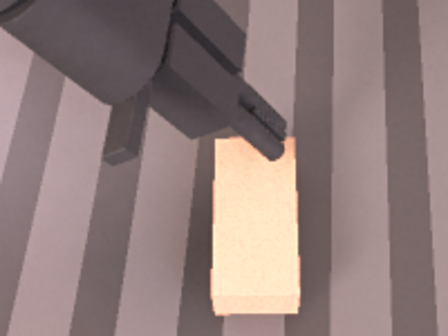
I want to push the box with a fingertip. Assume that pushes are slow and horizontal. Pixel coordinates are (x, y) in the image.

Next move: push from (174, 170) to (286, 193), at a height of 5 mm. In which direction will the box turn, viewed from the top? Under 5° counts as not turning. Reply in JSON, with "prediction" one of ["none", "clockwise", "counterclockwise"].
{"prediction": "clockwise"}

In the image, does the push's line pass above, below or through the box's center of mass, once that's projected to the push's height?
Above it

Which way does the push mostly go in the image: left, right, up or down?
right
